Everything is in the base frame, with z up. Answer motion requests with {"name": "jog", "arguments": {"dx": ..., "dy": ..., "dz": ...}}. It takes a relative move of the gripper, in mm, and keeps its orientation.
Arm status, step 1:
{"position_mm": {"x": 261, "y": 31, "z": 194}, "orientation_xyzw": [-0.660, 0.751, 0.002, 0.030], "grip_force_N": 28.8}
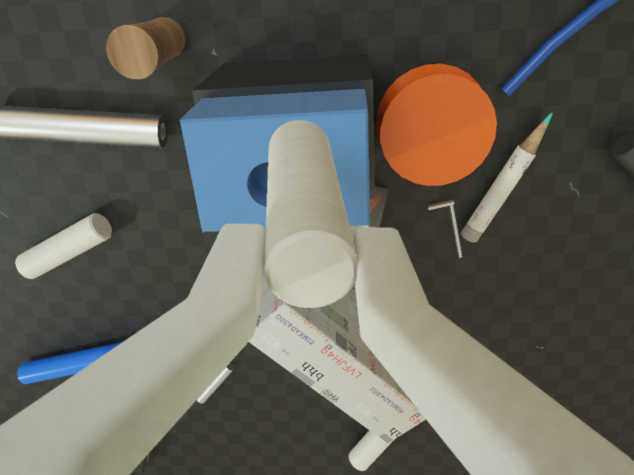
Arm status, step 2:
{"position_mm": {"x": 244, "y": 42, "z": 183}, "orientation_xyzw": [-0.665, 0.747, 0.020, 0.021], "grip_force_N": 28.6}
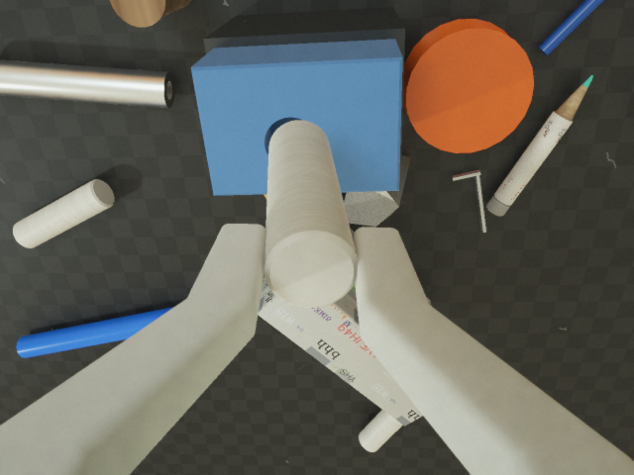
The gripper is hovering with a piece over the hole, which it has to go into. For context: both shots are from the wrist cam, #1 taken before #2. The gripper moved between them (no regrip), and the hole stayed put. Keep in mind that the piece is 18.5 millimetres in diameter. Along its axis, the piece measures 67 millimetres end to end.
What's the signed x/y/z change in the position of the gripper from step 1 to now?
{"x": -17, "y": 11, "z": -11}
